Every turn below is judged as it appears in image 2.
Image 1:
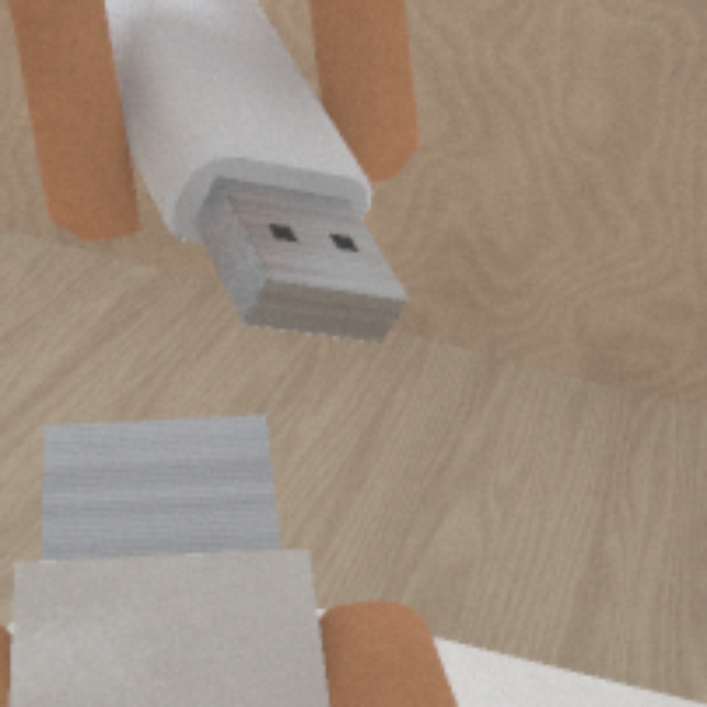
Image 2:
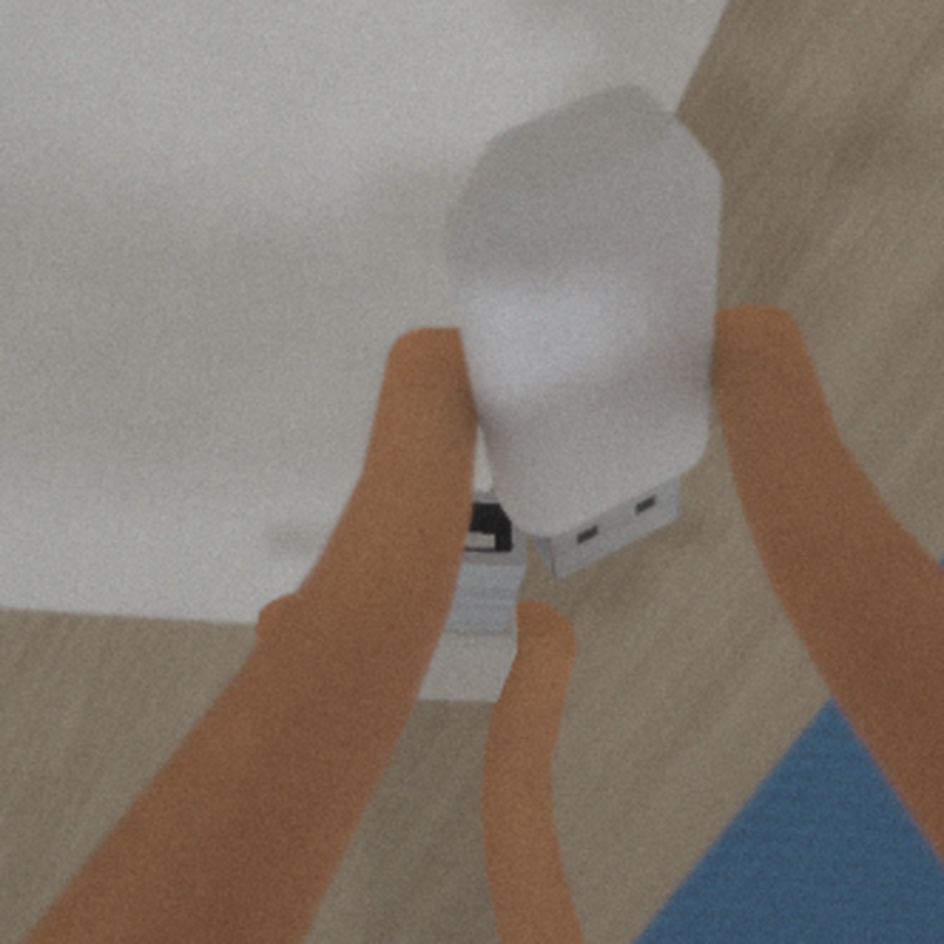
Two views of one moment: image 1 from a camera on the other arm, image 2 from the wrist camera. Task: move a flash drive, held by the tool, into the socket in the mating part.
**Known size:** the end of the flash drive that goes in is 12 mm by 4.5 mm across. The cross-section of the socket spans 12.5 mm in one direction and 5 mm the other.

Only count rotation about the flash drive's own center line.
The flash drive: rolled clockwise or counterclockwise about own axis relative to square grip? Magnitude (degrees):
counterclockwise, 25 deg

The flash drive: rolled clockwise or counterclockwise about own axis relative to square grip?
counterclockwise

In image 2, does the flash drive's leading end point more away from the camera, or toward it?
away
